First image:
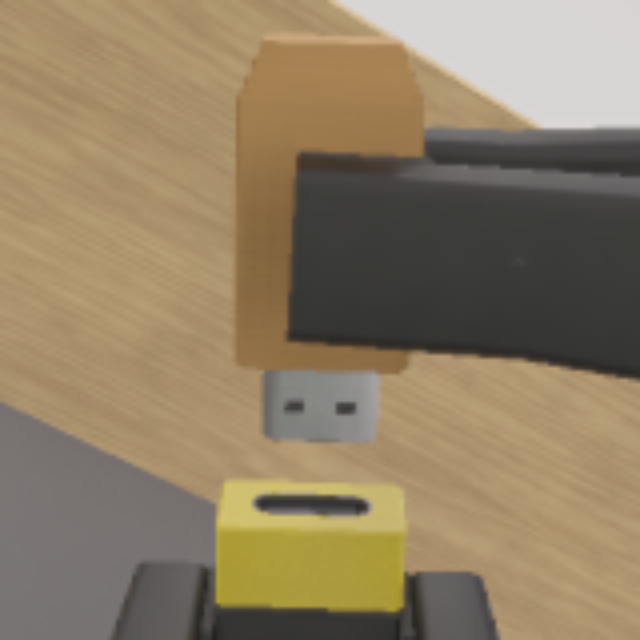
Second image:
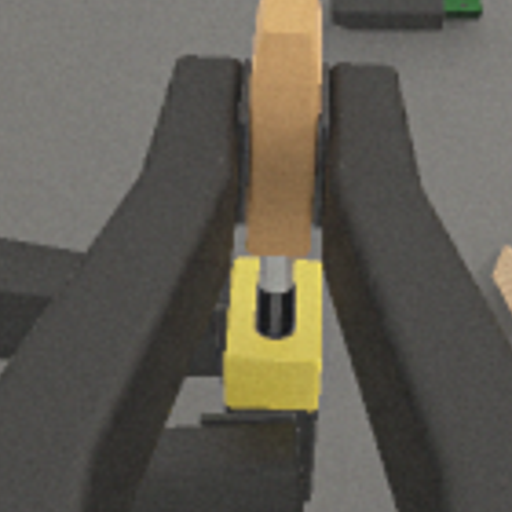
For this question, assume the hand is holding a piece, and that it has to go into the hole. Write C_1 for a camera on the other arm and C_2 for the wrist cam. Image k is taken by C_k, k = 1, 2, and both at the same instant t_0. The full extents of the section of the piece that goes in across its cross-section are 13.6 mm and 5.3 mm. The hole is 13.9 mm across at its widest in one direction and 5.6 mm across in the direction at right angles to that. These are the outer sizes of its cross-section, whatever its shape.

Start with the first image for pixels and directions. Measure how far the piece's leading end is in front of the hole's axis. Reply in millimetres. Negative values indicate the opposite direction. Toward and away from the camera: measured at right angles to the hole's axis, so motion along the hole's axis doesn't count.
0.2
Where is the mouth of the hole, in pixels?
[311, 504]
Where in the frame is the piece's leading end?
[319, 434]
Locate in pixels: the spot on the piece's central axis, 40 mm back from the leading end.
[331, 86]
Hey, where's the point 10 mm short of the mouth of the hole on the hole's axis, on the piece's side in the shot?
[314, 428]
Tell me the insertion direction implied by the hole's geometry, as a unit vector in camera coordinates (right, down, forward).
[-0.03, 0.91, 0.42]
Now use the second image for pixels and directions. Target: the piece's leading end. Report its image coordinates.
[277, 262]
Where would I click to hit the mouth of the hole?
[276, 305]
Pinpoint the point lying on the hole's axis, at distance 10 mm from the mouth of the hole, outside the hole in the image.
[278, 256]
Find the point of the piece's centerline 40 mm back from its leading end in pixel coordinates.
[288, 35]
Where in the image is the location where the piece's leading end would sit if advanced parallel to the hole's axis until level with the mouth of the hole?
[274, 308]
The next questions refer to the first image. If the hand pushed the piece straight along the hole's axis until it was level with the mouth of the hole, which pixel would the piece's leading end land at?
[316, 505]
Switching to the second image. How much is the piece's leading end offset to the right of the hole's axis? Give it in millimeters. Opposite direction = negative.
-0.2
